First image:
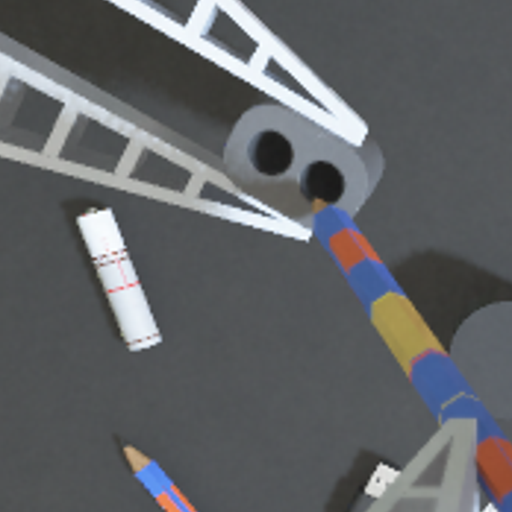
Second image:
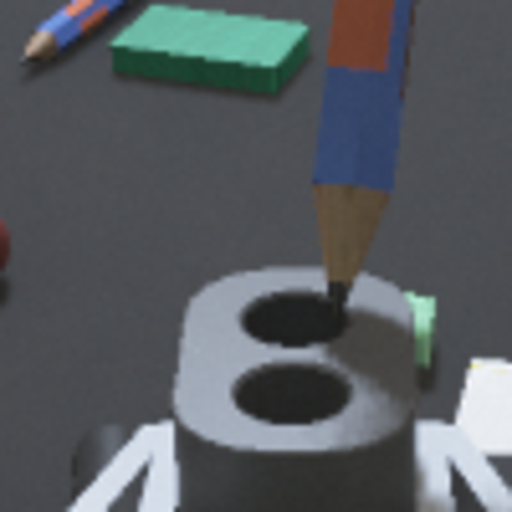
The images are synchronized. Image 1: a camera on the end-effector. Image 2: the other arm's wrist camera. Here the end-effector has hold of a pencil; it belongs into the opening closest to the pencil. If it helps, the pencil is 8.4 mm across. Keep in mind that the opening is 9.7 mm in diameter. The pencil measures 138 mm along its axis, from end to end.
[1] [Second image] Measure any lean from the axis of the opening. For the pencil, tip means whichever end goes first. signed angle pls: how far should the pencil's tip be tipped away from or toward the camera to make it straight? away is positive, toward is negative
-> +32°
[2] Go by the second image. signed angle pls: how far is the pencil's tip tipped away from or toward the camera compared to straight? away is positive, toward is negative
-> -32°
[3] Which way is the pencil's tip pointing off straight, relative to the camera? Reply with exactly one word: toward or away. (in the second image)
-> toward
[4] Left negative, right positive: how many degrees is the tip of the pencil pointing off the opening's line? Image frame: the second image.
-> -8°
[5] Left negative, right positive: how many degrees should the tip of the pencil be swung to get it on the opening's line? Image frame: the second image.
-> 8°
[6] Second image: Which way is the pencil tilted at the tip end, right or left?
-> Left
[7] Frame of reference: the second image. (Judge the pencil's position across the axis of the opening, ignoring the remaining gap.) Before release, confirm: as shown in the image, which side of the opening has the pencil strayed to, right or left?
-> Right
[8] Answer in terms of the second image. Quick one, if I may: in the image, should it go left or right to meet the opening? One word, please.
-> left
